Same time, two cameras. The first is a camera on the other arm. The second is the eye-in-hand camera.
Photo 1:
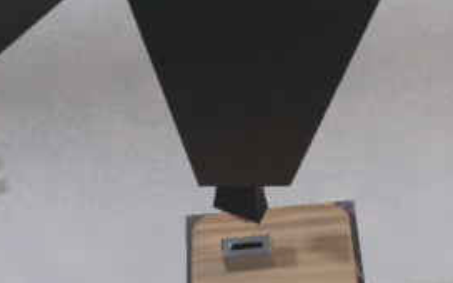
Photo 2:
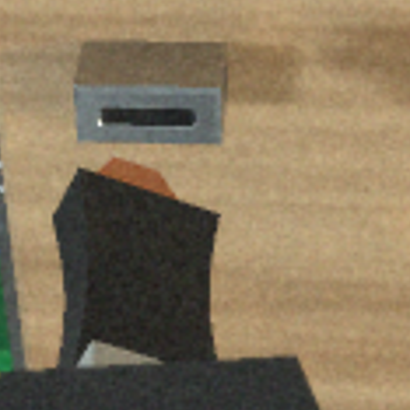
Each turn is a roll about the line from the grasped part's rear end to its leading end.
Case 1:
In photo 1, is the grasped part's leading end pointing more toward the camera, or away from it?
Away
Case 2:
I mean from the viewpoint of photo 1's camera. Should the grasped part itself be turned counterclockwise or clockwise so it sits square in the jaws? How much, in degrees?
Counterclockwise, 26°
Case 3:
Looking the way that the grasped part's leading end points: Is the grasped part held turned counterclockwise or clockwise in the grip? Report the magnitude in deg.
Clockwise, 26°
